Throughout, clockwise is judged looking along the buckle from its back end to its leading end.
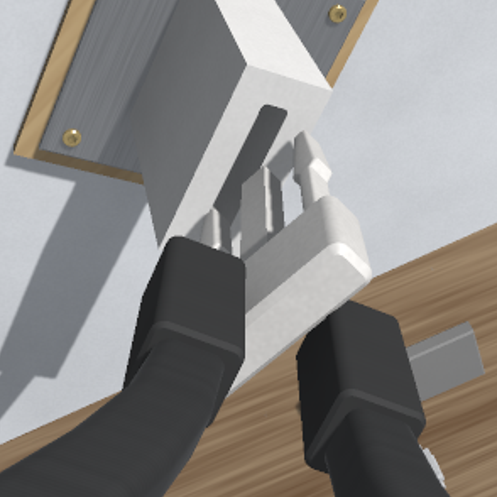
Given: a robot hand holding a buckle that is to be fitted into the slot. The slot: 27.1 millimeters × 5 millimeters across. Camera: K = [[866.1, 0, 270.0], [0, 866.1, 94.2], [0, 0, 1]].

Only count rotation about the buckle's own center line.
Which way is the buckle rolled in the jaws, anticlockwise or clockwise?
clockwise

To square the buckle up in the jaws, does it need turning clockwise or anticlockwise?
anticlockwise

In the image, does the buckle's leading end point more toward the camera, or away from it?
away
